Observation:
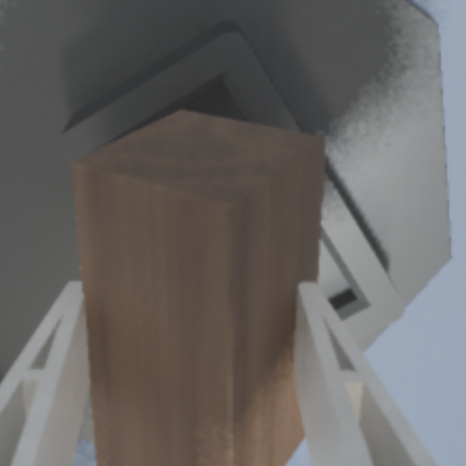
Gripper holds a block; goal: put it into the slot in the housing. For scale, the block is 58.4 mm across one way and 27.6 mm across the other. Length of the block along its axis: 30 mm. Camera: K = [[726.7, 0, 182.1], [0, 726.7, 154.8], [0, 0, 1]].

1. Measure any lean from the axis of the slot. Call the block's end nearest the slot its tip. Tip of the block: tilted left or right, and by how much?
Right by 33.5°
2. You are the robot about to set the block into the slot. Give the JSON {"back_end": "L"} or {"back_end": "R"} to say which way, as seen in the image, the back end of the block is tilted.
{"back_end": "L"}
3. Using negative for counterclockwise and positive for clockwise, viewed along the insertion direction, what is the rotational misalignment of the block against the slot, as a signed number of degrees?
+31.9°
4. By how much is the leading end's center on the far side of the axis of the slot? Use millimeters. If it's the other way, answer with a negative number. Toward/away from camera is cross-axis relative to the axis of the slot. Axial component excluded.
-2.9
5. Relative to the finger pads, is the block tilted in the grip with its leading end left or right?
Right
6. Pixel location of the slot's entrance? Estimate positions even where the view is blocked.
(237, 231)
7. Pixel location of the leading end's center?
(248, 273)
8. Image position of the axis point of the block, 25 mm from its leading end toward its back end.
(170, 344)
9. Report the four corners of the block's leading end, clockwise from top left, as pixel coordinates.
(185, 112), (324, 139), (308, 426), (190, 376)
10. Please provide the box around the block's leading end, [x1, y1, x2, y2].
[185, 112, 324, 426]
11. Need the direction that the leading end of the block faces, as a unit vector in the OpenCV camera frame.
[0.56, -0.32, 0.77]
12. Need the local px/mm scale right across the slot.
4.6
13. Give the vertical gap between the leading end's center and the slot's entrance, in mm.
25.2 mm
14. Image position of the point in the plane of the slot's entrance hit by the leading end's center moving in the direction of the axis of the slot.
(239, 218)
